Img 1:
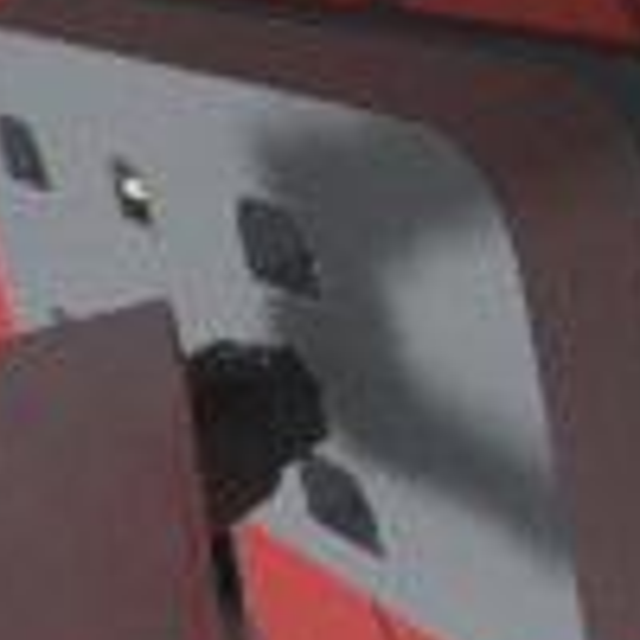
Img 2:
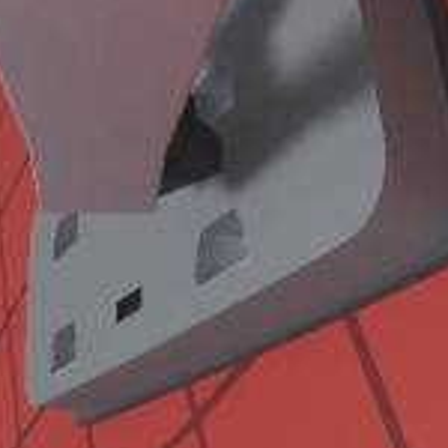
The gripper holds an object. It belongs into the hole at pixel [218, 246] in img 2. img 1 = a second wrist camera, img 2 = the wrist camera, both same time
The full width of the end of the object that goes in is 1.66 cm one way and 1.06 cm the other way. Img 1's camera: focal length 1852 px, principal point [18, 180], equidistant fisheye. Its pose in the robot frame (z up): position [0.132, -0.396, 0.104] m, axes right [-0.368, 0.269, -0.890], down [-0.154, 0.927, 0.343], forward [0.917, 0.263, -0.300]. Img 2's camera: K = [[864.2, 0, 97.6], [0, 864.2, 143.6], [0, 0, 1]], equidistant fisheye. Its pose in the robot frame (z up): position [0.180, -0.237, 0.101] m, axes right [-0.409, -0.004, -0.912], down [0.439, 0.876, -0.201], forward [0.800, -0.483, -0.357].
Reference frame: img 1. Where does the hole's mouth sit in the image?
[336, 499]
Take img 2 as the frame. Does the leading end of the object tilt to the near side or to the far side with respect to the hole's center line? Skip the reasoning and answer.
Far side
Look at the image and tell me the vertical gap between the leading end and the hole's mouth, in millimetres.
5.2 mm
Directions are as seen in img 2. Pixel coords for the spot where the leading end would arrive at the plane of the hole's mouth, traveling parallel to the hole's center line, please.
[212, 166]
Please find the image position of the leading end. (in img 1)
[264, 385]
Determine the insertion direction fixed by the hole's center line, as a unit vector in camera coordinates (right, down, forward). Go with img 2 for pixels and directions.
[0.91, 0.20, 0.36]
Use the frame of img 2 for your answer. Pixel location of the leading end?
[188, 161]
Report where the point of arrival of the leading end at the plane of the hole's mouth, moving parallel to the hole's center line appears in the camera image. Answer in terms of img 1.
[303, 368]
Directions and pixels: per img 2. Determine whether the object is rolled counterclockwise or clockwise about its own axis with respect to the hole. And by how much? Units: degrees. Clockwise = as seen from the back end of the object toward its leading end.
Counterclockwise, 1°
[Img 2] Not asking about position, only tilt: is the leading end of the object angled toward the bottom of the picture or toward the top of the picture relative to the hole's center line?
Down
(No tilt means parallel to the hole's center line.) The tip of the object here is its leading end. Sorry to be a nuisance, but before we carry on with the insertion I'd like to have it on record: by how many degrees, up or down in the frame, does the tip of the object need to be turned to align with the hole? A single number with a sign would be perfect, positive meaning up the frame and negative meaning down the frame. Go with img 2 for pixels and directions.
+12°
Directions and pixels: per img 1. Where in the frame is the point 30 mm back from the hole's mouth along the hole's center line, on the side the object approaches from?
[109, 607]
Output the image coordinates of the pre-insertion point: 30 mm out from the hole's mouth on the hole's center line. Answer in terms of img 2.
[67, 219]
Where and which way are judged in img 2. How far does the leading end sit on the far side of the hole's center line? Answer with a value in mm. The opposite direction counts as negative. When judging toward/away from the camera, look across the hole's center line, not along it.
8.6
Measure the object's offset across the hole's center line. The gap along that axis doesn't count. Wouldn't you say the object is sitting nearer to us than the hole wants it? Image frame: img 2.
No
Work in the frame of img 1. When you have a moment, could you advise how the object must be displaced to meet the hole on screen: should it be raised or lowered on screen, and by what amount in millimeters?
Lowered, 15.2 mm
